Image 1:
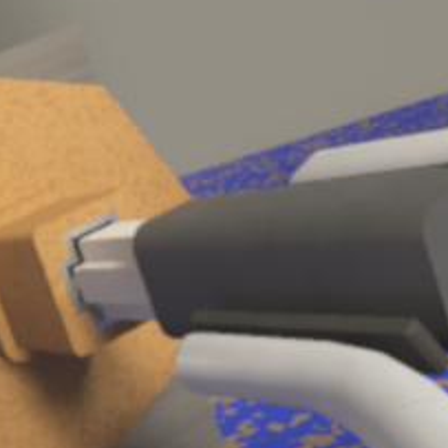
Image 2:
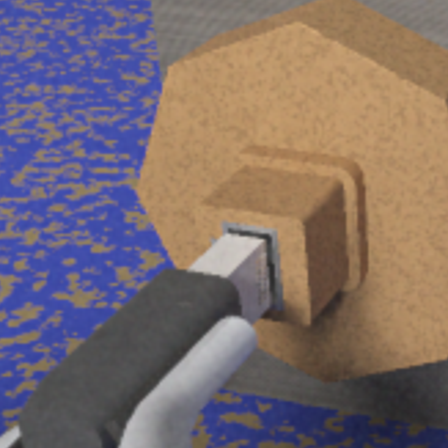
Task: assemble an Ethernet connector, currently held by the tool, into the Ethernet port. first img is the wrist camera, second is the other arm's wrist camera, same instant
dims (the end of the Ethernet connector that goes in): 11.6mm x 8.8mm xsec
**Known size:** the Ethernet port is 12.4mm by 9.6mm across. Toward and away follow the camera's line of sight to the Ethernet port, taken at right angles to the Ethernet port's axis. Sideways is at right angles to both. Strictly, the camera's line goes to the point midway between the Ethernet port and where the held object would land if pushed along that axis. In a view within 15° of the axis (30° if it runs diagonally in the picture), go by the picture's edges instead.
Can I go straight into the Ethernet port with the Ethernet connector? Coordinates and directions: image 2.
Yes. It's lined up and straight, so slide it straight in.
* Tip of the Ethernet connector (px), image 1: (109,270)
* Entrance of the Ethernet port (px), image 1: (106,270)
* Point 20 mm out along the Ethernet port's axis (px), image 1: (209,265)
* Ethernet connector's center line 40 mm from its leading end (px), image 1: (364,263)
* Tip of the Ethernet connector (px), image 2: (249,268)
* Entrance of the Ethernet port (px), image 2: (253,266)
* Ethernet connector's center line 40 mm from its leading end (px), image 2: (113,407)
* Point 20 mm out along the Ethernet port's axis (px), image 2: (192,328)
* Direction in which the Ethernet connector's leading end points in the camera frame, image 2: [0.28, -0.52, 0.81]
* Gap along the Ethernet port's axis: 0.9 mm
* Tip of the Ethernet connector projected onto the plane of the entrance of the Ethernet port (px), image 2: (252,266)
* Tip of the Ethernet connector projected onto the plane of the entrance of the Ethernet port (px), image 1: (105,270)
